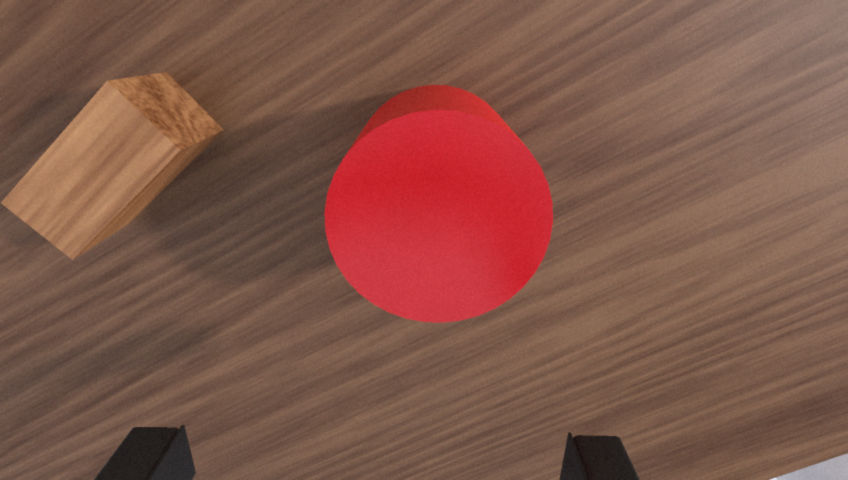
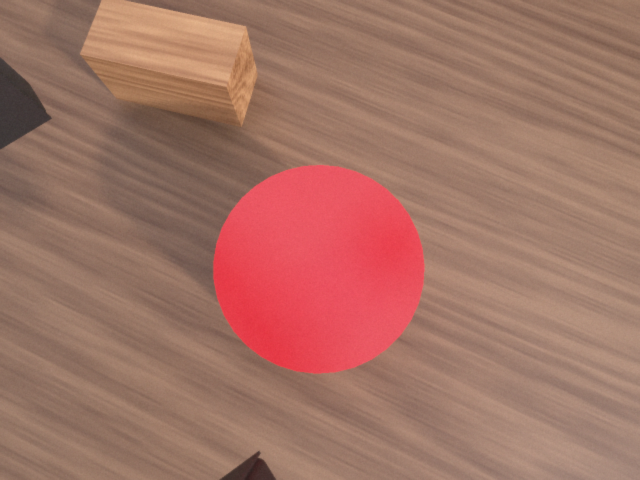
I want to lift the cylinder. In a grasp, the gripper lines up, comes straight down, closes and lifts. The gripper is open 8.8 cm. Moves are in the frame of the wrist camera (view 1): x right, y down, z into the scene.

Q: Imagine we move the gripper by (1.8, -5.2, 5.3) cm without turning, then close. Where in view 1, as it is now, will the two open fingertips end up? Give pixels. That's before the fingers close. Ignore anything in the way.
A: (317, 230) and (570, 235)

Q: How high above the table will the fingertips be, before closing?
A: 3.2 cm

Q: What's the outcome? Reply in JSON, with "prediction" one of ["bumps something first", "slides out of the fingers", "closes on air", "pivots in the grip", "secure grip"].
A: {"prediction": "secure grip"}

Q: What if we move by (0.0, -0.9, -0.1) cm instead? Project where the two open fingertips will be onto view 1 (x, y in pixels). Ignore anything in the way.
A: (187, 412) and (565, 420)
